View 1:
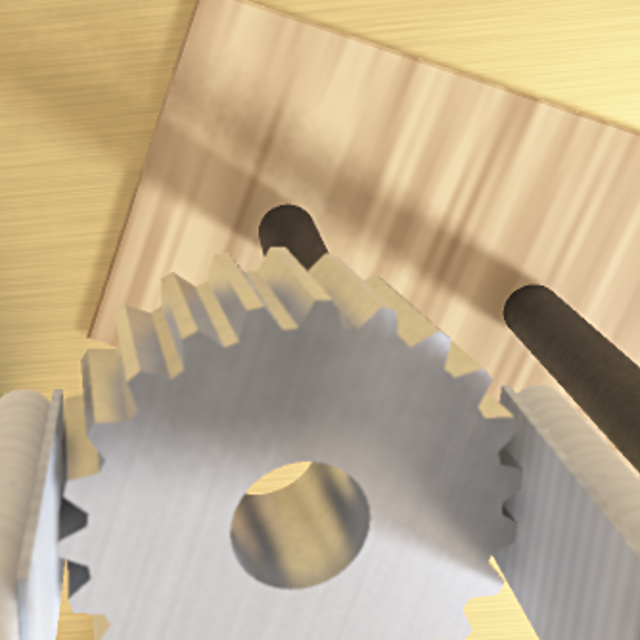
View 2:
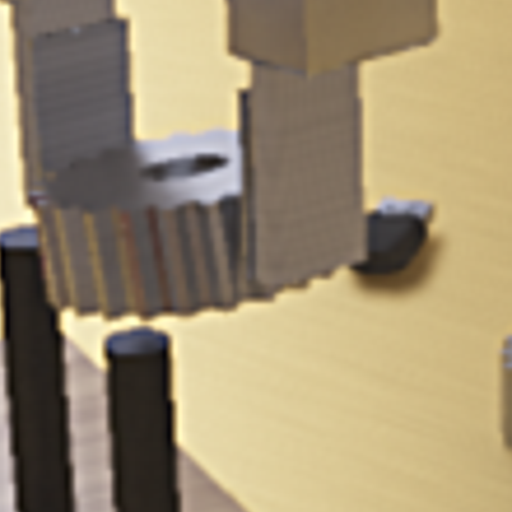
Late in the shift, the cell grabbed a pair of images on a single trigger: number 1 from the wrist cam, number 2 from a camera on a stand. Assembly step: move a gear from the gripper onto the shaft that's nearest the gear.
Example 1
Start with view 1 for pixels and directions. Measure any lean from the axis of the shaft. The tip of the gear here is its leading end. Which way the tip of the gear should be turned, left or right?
It should be turned to the right.
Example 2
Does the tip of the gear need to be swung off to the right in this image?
Yes.
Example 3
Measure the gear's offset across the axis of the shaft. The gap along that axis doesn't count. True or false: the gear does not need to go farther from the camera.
True
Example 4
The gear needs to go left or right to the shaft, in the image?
Right
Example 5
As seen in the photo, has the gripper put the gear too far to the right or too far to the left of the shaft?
It has put it too far to the left.
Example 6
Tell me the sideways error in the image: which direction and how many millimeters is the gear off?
Left, 11 mm
